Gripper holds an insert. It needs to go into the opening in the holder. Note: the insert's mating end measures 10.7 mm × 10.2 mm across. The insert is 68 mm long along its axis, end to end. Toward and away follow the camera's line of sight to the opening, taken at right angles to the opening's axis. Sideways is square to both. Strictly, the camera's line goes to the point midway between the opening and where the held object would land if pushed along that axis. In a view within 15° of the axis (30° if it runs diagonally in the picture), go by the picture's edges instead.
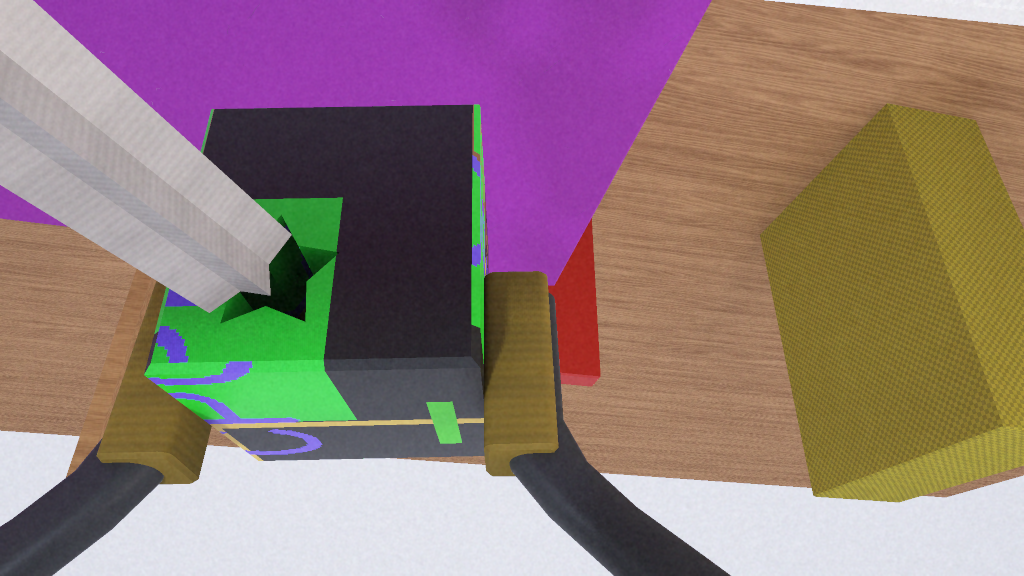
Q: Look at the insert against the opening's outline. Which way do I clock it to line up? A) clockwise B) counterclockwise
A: A
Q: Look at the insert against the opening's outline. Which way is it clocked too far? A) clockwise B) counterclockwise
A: B
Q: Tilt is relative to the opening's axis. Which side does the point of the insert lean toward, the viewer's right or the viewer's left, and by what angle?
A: The viewer's right, 14°
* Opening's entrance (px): [271, 272]
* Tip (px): [246, 266]
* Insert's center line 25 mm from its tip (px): [14, 91]
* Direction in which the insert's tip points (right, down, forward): [0.28, 0.44, 0.85]
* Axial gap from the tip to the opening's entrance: 2 mm
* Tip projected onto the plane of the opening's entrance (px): [253, 276]
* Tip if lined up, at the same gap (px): [265, 262]
